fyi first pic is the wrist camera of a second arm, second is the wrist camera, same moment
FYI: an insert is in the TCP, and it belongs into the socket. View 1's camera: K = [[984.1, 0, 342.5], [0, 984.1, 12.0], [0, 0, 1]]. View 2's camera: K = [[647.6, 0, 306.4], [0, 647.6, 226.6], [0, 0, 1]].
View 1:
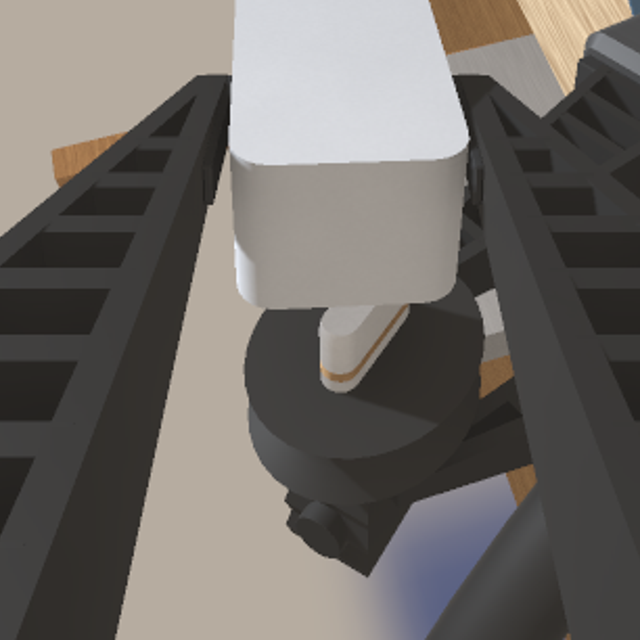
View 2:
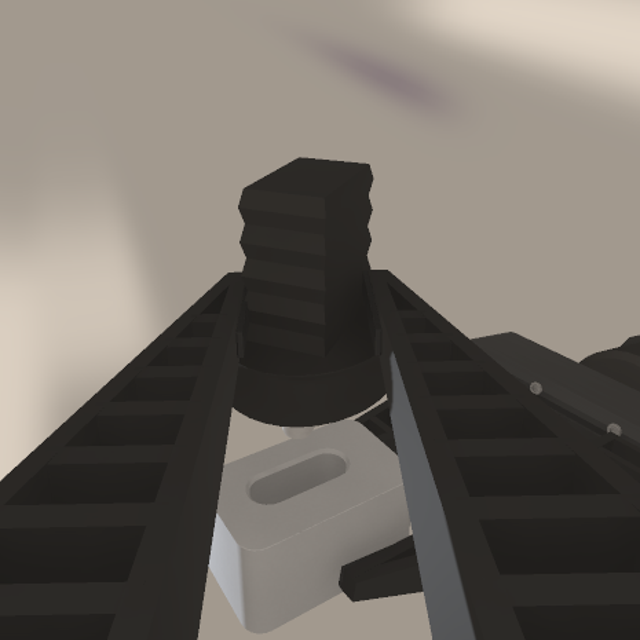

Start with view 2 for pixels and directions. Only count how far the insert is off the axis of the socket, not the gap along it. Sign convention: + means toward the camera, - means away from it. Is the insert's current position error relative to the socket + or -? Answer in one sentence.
The error is +.
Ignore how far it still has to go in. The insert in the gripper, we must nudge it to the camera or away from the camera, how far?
Away from the camera, 6.0 mm.
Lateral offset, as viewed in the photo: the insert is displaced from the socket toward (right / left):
Right
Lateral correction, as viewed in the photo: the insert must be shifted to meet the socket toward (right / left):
Left
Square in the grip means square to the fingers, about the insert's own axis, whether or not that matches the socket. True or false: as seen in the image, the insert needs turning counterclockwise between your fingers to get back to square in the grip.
True
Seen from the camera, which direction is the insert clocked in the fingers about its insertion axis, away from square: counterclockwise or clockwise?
clockwise
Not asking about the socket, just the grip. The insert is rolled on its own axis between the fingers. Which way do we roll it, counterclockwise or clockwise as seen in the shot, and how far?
Counterclockwise, 23°
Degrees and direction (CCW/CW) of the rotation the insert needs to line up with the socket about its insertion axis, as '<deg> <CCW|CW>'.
36 CW
